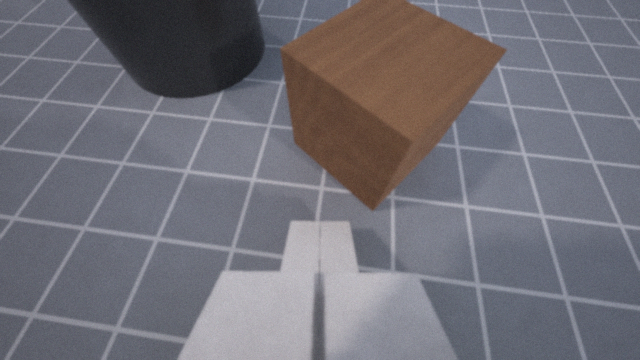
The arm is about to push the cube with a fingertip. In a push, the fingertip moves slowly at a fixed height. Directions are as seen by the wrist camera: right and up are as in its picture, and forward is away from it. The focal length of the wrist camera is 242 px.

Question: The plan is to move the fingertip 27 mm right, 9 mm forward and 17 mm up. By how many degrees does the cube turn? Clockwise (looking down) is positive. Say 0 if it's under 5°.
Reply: -25
